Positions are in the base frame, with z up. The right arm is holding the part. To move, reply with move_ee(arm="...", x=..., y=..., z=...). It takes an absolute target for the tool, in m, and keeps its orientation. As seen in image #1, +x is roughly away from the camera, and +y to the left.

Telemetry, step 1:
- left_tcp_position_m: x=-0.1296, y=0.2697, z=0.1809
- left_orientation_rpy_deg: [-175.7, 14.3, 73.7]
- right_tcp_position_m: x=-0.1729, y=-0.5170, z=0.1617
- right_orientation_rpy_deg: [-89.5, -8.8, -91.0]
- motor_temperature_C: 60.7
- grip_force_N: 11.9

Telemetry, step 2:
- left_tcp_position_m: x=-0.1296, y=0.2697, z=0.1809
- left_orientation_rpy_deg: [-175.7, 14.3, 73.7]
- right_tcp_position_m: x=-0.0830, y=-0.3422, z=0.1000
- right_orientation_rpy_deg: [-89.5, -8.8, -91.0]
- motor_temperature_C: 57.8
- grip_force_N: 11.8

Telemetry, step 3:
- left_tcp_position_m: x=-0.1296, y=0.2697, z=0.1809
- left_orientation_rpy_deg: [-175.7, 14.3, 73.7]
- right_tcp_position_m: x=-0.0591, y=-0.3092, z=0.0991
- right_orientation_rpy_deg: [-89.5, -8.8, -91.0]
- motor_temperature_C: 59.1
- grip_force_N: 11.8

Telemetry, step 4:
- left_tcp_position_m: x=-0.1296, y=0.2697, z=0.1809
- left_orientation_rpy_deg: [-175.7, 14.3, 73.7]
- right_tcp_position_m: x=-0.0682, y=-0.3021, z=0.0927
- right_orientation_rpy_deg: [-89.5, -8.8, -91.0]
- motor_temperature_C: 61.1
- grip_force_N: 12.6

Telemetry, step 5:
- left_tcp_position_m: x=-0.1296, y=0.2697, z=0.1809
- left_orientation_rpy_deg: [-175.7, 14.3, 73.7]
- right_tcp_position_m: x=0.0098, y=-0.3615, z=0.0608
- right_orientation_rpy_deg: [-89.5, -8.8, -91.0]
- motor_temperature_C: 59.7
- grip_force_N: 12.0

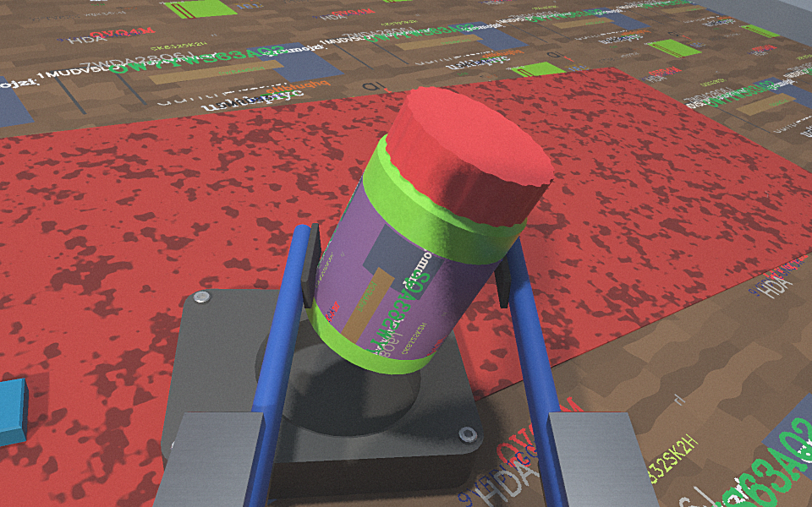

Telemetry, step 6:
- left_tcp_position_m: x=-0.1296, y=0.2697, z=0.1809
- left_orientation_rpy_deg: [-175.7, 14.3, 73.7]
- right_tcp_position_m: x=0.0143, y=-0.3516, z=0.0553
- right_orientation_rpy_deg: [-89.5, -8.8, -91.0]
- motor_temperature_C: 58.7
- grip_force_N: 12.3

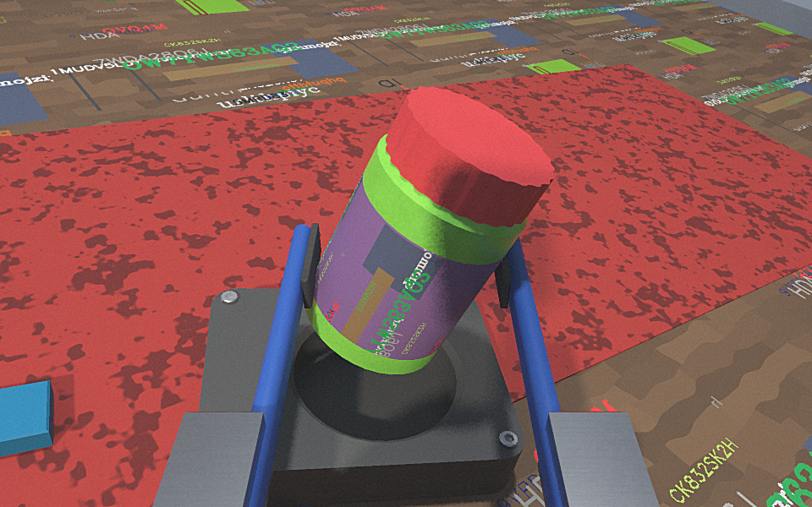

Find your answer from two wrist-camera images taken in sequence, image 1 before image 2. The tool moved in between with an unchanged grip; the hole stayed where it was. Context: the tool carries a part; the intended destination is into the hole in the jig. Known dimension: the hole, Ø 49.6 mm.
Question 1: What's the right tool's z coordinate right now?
0.0553
